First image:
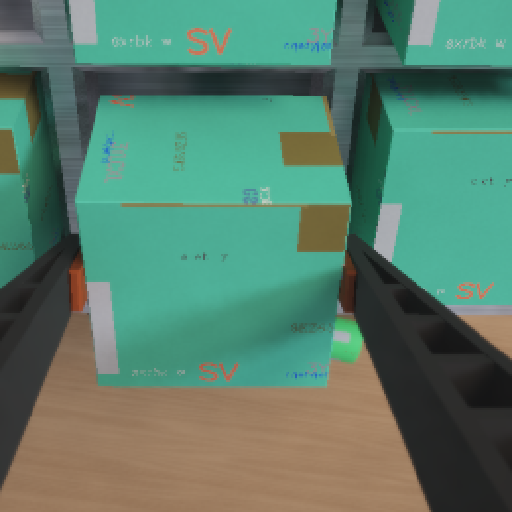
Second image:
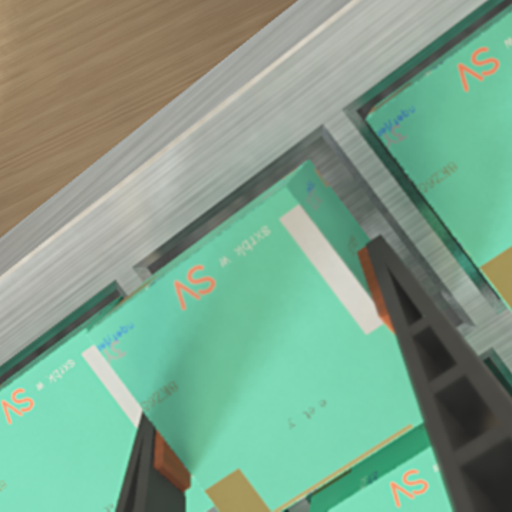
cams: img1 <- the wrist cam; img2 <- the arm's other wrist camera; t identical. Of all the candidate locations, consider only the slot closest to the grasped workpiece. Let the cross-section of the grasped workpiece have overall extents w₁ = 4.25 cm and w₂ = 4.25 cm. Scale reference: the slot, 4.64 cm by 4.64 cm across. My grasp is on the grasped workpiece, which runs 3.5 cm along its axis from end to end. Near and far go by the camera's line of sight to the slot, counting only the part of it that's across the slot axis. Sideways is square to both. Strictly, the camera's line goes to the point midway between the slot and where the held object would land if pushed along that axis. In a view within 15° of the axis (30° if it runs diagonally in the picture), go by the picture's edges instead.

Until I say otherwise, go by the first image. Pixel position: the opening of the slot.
x=204, y=176
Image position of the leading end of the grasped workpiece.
x=213, y=187
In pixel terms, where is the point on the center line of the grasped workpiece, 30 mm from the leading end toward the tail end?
x=212, y=285
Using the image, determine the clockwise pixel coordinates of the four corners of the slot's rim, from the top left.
x=82, y=75, x=324, y=76, x=306, y=262, x=102, y=261
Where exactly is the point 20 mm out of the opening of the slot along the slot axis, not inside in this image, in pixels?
x=203, y=236
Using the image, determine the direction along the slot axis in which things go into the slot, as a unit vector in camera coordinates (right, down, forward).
[0.00, -0.60, 0.80]
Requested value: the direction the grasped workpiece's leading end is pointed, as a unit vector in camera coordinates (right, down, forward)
[0.00, -0.60, 0.80]
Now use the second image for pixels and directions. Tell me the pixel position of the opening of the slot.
x=298, y=296
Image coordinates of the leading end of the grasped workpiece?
x=288, y=307
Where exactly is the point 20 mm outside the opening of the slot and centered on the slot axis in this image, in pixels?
x=285, y=326
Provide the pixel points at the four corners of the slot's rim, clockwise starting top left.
x=143, y=269, x=321, y=136, x=464, y=325, x=277, y=447
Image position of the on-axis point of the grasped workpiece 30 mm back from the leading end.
x=265, y=357
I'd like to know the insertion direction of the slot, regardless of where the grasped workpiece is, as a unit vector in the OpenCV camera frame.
[0.20, -0.13, 0.97]
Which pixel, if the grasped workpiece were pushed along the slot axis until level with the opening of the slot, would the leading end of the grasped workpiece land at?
x=291, y=301
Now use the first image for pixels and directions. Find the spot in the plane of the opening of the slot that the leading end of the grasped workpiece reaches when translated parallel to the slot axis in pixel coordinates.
x=213, y=176
